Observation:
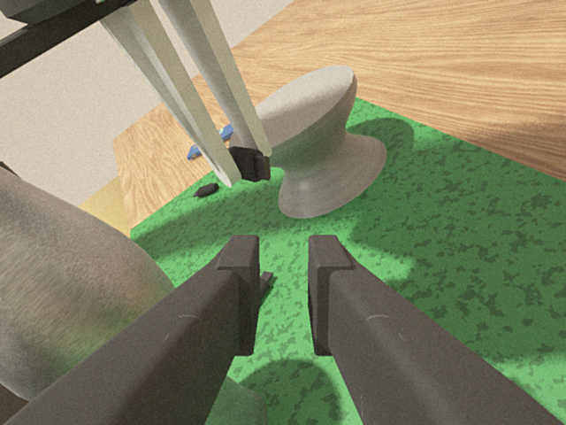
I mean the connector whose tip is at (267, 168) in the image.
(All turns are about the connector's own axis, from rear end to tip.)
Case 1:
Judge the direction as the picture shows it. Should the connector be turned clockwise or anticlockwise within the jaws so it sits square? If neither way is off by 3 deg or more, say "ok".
Anticlockwise
